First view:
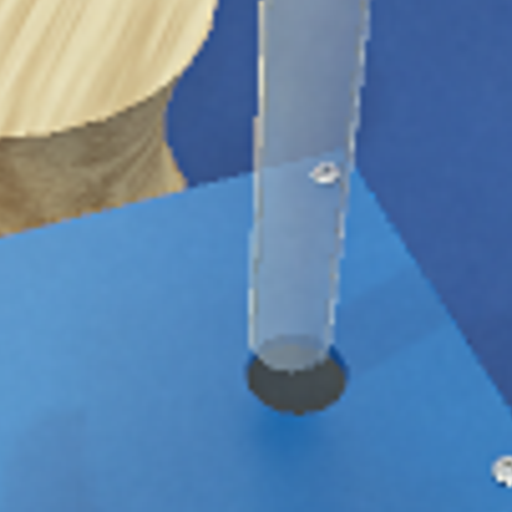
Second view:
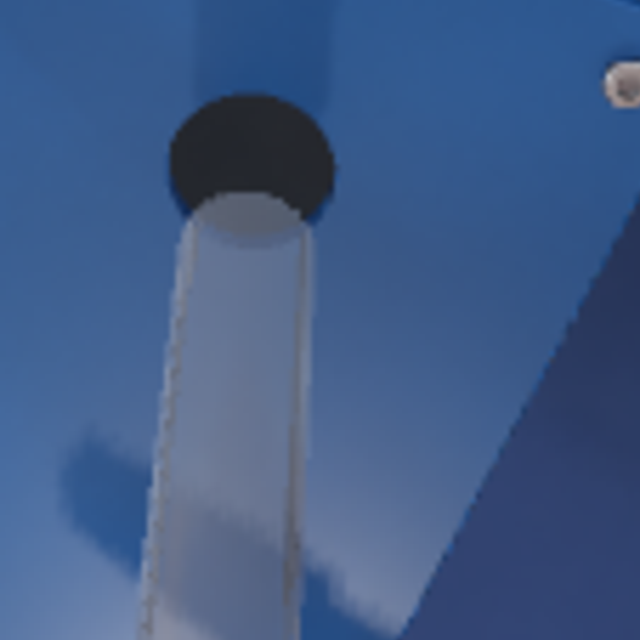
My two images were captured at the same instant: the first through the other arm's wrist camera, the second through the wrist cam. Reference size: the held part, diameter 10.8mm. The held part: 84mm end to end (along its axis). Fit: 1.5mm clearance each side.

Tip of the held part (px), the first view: (289, 338)
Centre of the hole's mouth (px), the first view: (296, 373)
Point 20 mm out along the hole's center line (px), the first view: (305, 272)
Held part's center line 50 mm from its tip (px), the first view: (314, 28)
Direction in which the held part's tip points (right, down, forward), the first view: [-0.01, 0.62, 0.79]
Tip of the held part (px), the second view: (247, 253)
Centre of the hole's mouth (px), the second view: (251, 173)
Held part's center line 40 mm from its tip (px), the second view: (223, 552)
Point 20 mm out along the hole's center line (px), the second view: (236, 298)
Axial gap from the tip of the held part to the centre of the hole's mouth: 9.2 mm
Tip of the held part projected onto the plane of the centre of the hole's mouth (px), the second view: (253, 197)
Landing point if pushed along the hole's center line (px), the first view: (286, 382)
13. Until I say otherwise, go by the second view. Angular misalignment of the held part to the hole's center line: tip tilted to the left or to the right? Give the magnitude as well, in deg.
Left, 1°
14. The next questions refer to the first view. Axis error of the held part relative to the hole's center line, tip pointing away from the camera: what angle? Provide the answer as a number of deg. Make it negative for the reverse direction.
1
